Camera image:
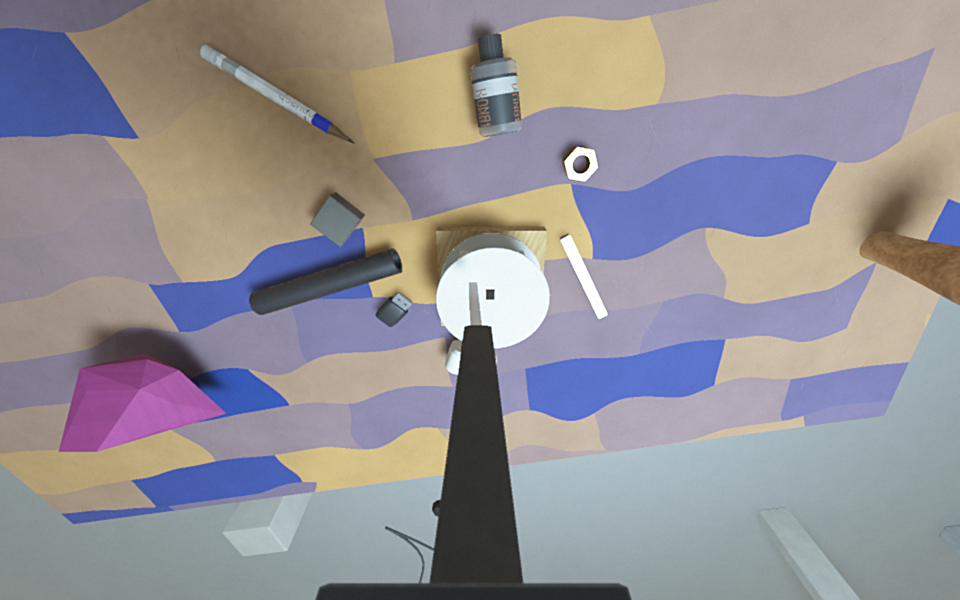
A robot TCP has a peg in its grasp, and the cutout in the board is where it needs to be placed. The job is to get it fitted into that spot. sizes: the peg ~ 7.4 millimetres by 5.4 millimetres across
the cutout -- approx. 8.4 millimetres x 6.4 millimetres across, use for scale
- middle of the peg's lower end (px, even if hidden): [472, 287]
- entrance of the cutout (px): [490, 294]
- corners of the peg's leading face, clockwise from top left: [469, 282], [476, 282], [476, 292], [469, 292]
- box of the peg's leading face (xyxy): [469, 282, 476, 292]
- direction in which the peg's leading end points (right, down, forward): [-0.05, -0.42, 0.91]
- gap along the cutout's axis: 24 mm
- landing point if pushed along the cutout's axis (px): [472, 271]
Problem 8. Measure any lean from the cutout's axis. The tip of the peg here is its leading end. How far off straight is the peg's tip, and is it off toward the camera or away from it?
2°, away from the camera
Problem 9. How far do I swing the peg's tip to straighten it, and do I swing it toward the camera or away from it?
2°, toward the camera
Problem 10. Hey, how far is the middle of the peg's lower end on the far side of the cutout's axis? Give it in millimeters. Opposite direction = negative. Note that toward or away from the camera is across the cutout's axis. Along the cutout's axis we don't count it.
-17
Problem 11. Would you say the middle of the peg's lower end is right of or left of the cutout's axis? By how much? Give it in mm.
left, 11 mm
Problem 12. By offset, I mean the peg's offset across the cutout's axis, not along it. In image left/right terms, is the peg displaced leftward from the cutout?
Yes
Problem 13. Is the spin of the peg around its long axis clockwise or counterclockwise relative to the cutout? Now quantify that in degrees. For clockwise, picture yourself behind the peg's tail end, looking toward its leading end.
0 degrees
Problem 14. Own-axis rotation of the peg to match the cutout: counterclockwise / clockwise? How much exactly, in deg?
0 degrees
